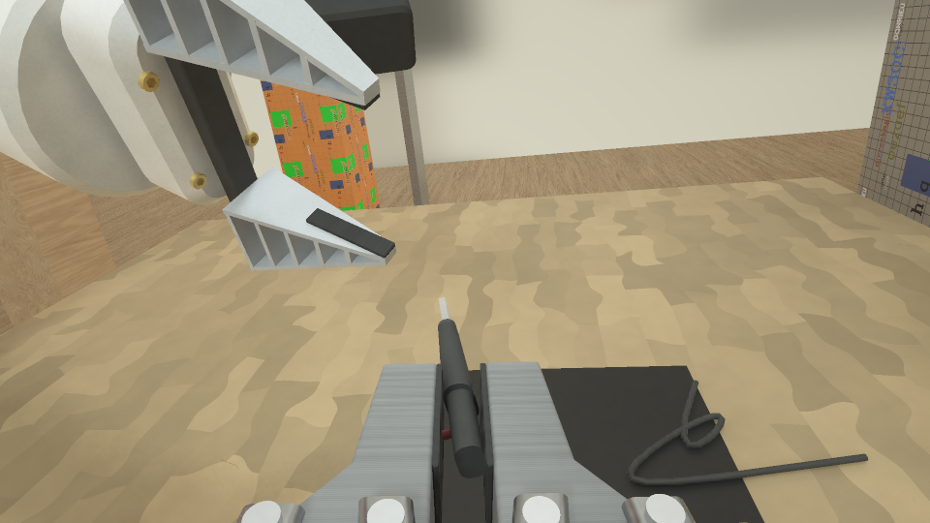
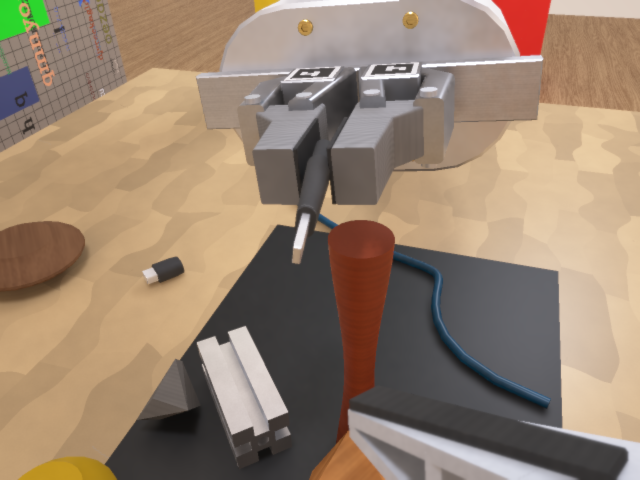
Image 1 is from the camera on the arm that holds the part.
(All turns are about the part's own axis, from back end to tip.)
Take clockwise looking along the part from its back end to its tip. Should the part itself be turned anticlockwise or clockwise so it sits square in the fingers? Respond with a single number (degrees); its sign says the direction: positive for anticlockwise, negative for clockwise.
-13.5
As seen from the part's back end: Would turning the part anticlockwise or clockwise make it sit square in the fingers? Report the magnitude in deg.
clockwise, 13.5 degrees
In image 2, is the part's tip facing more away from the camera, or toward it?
toward
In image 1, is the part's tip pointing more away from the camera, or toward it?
away
